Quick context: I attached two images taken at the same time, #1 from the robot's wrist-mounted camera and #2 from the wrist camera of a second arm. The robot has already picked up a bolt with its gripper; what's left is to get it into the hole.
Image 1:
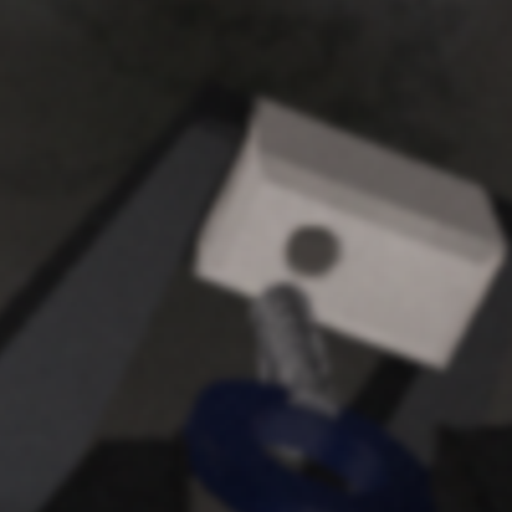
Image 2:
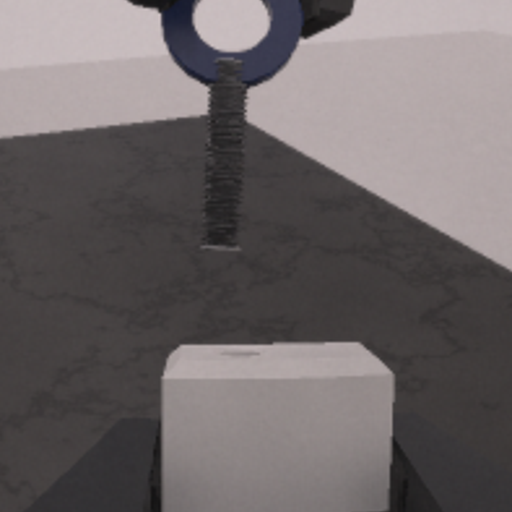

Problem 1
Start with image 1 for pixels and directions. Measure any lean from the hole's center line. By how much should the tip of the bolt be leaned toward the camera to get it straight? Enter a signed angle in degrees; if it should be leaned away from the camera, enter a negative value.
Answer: 2°

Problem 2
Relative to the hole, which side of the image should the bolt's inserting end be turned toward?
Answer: Right

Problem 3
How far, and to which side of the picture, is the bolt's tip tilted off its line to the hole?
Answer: 4° to the left

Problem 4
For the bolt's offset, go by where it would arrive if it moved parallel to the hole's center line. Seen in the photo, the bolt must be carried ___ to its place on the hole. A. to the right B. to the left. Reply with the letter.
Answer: A

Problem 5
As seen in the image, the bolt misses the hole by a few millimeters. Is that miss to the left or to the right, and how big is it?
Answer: To the left, 3 mm

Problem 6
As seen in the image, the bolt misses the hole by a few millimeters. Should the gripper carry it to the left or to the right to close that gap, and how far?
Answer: To the right, 3 mm
